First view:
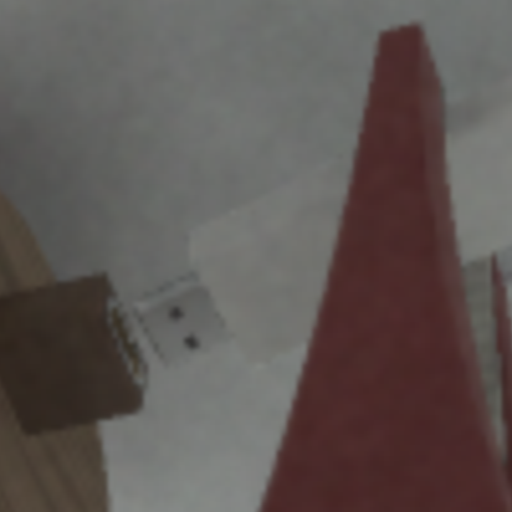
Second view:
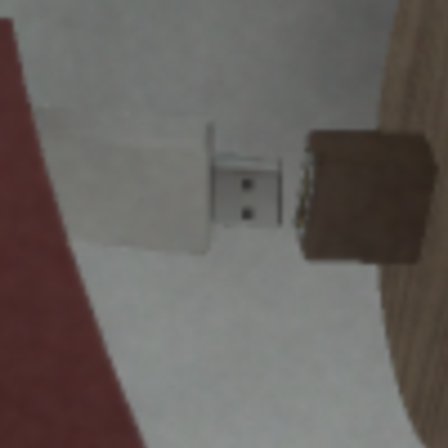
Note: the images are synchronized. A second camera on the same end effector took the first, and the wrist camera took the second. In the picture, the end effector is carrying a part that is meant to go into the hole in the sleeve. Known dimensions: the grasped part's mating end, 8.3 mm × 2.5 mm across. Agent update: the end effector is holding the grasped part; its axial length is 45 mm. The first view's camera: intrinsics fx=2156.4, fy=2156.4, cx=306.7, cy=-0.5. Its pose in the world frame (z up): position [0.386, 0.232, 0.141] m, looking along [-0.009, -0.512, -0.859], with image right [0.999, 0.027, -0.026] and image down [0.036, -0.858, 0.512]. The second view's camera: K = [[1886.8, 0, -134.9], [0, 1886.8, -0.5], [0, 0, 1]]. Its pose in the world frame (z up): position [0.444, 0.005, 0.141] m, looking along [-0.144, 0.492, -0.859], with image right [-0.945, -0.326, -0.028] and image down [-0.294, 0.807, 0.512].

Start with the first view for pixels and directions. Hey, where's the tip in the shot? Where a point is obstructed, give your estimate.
(149,336)

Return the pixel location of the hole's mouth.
(125,341)

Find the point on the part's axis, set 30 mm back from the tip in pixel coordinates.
(439,194)

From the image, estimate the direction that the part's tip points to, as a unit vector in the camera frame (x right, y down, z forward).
[-0.90, 0.44, 0.00]

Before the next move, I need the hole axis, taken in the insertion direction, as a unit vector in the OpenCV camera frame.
[-0.96, 0.23, 0.17]

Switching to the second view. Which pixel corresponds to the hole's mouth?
(305,195)

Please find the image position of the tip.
(281,195)

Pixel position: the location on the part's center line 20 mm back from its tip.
(86,177)

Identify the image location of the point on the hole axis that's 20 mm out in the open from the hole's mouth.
(108,189)

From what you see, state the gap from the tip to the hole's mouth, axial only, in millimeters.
2.4 mm

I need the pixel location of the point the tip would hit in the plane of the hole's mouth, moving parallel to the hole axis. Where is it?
(305,196)

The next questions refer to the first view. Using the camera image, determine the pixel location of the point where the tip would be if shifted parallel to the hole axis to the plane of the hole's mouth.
(125,341)

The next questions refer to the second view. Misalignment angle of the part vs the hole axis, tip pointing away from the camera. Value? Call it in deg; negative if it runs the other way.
-15

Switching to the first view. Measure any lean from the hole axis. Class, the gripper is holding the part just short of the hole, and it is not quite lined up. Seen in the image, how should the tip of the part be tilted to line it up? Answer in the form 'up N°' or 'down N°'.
up 13°

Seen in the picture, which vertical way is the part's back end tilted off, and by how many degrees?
Up, 13°

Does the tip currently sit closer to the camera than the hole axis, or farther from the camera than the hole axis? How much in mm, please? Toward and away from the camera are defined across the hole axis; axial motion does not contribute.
closer, 0.1 mm
